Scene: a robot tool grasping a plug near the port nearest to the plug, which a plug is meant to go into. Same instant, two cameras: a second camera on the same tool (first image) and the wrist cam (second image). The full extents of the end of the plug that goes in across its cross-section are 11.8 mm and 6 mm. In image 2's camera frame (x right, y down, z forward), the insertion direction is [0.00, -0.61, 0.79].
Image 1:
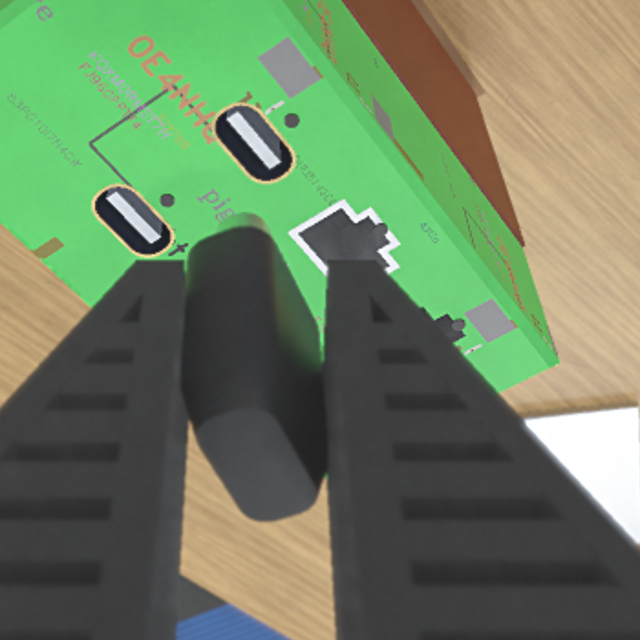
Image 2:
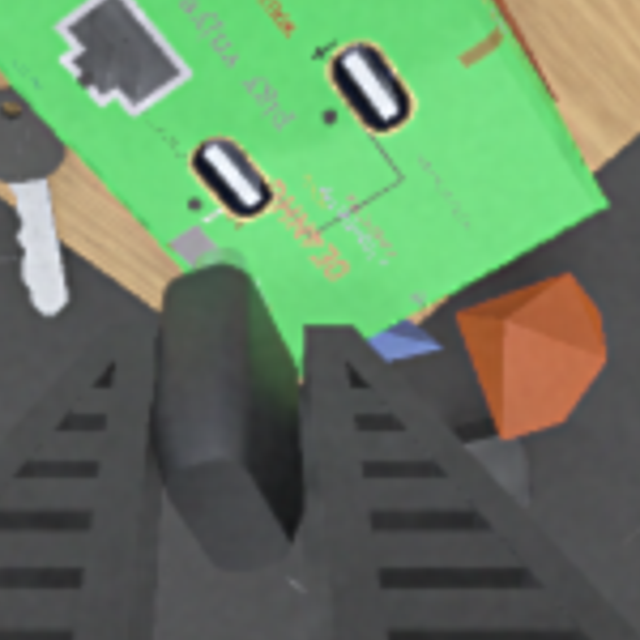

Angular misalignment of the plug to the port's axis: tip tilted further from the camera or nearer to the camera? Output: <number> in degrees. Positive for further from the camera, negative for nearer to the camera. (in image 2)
-1

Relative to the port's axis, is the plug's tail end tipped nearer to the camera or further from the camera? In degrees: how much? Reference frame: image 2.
further, 1°

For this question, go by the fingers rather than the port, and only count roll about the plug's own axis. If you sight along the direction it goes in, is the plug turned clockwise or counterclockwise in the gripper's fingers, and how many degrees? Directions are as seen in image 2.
Counterclockwise, 23 degrees

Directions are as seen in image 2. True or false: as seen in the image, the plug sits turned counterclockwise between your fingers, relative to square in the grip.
True

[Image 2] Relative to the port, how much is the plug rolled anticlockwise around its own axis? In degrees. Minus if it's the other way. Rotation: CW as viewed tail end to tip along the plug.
-13

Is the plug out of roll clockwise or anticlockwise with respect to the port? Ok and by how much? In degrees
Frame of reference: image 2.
clockwise, 13°

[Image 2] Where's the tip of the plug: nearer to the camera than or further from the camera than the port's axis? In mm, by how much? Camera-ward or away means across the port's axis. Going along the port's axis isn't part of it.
0.0 mm

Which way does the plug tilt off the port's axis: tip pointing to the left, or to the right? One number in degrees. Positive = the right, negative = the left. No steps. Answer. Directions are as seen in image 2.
1

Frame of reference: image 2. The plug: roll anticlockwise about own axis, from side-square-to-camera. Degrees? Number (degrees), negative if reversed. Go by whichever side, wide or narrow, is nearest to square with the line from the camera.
24
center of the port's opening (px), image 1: [254, 144]
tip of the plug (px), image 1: [253, 253]
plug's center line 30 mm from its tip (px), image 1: [257, 441]
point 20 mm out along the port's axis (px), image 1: [253, 231]
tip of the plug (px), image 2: [233, 289]
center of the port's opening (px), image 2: [232, 179]
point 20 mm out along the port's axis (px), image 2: [233, 267]
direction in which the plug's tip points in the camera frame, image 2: [0.01, -0.63, 0.78]
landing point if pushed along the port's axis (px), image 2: [232, 179]
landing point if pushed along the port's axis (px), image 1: [254, 143]
